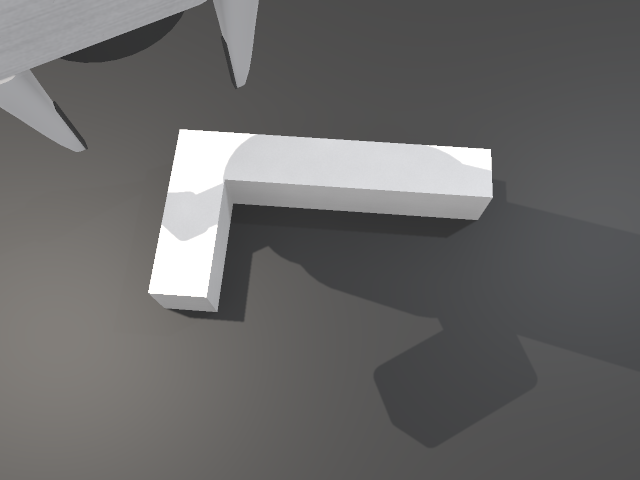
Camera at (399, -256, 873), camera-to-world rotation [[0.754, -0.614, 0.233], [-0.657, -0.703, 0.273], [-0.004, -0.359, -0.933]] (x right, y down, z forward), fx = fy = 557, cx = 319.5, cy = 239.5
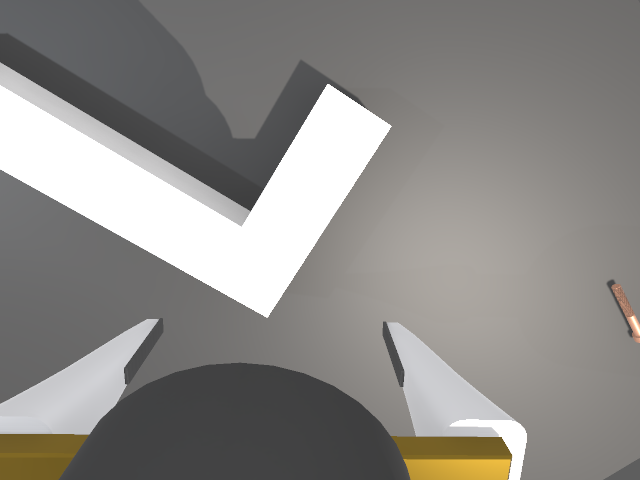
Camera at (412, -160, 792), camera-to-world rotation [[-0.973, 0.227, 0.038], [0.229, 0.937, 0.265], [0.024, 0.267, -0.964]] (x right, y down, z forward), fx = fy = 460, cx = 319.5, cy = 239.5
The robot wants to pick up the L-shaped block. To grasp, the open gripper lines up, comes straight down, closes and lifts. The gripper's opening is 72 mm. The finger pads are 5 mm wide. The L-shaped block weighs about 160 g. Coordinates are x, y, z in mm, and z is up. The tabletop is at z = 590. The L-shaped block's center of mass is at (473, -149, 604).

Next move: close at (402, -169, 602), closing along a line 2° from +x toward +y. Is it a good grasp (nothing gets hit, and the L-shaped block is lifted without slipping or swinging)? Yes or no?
No
